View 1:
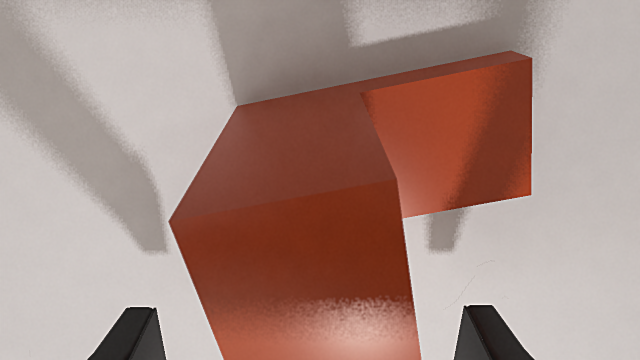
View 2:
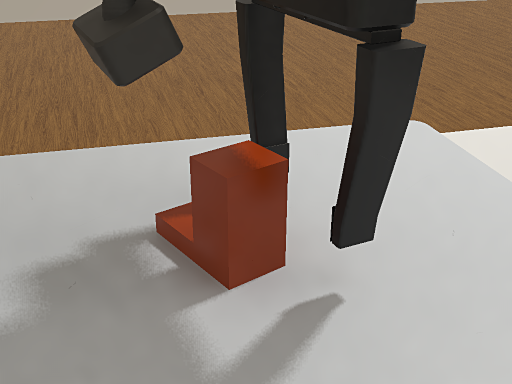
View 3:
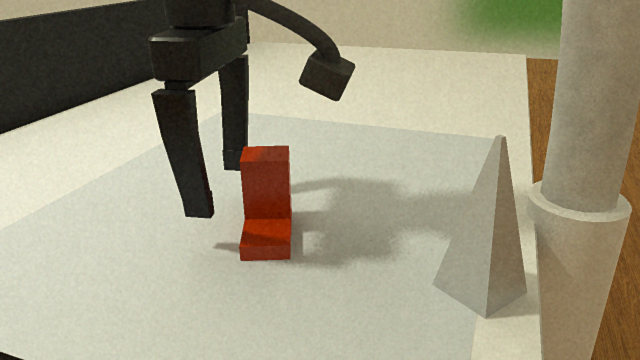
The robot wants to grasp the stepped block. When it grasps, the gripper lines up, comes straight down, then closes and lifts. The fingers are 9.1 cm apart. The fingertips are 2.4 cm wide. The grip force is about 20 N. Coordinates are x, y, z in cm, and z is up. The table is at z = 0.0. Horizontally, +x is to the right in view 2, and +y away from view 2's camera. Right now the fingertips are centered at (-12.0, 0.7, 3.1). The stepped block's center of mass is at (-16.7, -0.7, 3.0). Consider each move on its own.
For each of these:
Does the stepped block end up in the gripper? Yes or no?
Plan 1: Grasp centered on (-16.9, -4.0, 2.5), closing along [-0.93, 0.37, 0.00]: No
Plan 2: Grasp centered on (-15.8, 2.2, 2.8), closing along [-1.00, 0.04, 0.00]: No
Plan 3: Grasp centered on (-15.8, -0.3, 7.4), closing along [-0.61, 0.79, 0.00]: No
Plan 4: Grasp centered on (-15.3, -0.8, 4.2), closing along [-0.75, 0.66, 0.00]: Yes
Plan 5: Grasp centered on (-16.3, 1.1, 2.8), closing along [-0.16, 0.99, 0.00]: No
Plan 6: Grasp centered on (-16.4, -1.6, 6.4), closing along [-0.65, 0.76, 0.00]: Yes
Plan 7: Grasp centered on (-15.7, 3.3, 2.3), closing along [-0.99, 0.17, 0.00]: No
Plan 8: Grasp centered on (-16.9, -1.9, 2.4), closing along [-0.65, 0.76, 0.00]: Yes
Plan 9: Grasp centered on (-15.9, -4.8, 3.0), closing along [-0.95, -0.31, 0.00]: No
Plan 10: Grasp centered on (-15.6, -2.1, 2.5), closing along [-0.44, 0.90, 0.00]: Yes
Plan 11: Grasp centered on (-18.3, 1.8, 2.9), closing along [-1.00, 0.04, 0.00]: No
